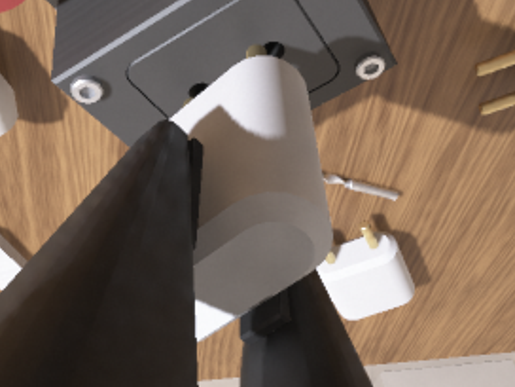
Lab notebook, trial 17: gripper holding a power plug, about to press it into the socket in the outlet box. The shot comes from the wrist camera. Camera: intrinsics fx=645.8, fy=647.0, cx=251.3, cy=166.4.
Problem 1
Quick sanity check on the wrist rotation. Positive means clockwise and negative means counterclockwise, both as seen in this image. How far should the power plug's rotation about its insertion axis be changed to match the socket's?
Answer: 10°

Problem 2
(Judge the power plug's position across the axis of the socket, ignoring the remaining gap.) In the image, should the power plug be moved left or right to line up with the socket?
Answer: Right

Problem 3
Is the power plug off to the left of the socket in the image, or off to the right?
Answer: It's off to the left.

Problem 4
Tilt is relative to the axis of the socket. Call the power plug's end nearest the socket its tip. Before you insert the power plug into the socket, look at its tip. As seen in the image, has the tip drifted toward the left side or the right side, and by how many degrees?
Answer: The right side, 6 degrees

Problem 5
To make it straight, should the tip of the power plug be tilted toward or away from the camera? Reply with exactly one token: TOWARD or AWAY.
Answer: TOWARD

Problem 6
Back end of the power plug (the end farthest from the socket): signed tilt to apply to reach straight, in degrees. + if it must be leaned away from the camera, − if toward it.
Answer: 14°

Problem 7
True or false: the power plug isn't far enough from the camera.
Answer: True

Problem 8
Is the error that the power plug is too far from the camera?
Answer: No
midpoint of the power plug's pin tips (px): [223, 79]
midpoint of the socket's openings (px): [235, 72]
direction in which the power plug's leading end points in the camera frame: [-0.02, -0.58, 0.81]
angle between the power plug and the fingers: 0°
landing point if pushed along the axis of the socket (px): [221, 68]
